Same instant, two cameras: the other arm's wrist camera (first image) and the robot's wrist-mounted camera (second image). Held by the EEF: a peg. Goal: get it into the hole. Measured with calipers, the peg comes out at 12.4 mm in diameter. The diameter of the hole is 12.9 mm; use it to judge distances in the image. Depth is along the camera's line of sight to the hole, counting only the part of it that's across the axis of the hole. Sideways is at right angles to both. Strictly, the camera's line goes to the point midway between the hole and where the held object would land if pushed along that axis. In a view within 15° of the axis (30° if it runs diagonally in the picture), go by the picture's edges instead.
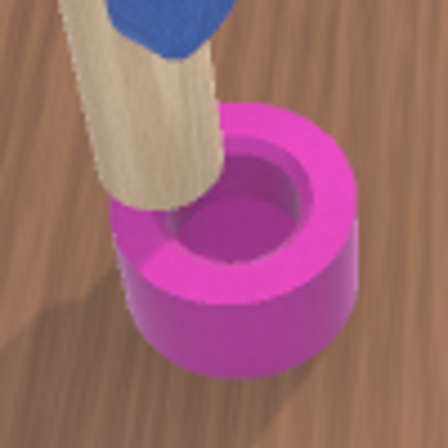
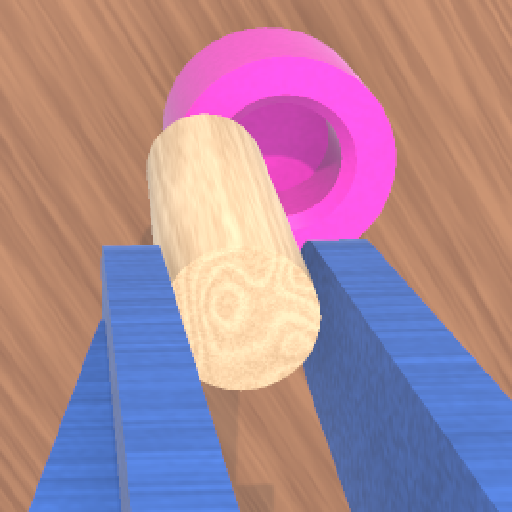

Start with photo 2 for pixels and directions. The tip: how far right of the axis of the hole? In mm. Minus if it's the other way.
-8.0
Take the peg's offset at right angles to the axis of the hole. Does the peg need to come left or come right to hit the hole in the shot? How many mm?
Right, 8.0 mm
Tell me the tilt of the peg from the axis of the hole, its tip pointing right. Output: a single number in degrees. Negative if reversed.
1
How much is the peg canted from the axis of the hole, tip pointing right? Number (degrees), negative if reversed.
1
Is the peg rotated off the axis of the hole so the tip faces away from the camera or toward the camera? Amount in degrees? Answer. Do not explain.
Away, 1°
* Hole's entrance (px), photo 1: (232, 199)
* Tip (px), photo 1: (160, 159)
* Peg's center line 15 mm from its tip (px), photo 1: (141, 57)
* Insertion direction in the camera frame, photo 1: [0.06, 0.56, 0.82]
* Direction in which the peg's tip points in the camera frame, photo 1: [0.07, 0.58, 0.81]
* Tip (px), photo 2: (204, 169)
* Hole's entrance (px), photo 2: (283, 164)
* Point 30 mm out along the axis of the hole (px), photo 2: (342, 281)
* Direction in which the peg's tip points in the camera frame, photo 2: [0.06, -0.23, 0.97]
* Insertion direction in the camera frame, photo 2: [0.03, -0.24, 0.97]
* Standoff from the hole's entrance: 0.5 mm
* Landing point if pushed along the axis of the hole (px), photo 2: (203, 167)
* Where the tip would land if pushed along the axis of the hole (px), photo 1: (160, 162)
